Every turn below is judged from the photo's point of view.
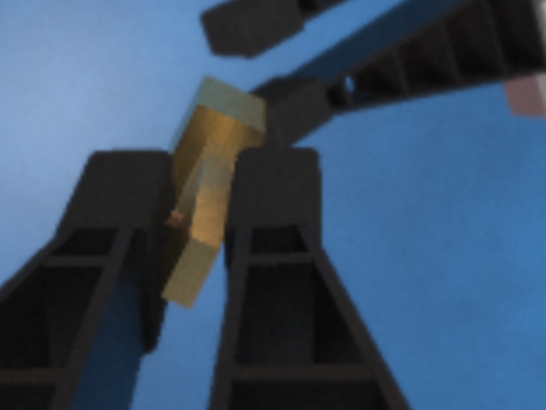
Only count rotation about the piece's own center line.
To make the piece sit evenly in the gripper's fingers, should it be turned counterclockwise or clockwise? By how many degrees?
counterclockwise, 27 degrees
